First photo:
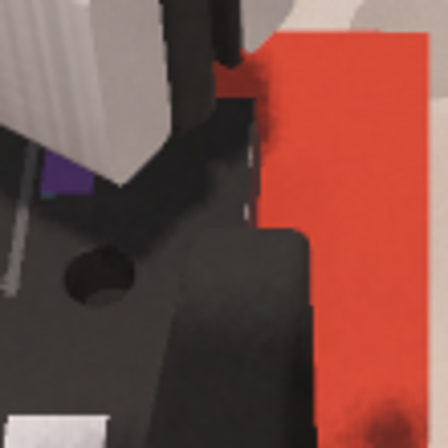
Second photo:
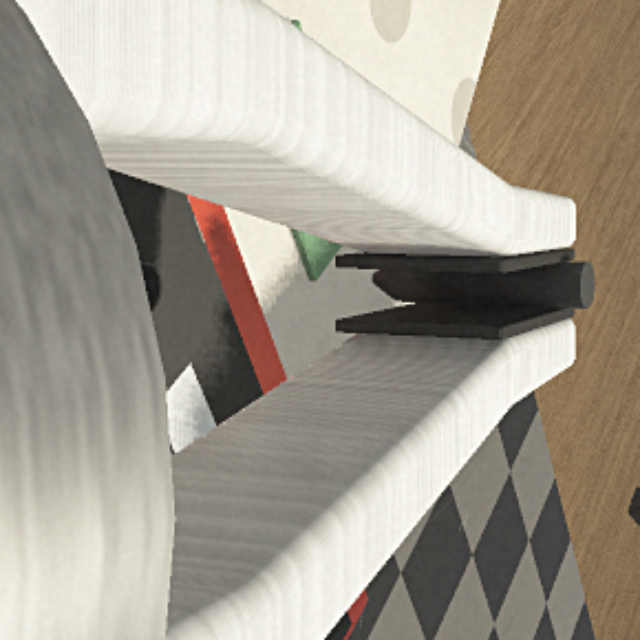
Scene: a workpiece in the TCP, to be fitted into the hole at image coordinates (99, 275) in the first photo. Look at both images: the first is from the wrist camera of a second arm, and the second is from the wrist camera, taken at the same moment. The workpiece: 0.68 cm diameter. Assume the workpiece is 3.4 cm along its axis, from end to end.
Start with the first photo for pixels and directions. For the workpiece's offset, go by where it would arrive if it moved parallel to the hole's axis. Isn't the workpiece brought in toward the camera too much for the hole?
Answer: Yes

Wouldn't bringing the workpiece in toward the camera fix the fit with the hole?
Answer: No

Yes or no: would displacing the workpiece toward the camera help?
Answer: No

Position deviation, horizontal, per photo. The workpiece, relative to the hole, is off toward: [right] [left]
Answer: Right

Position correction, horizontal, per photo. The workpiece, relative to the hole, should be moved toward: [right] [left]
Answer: Left

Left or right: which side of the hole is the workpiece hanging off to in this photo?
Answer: right
